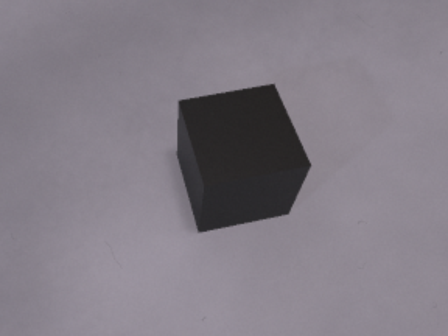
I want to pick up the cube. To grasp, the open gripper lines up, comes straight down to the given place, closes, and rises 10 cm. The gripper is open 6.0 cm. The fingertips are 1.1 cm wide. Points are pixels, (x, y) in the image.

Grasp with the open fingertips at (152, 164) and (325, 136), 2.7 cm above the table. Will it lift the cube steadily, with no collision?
Yes
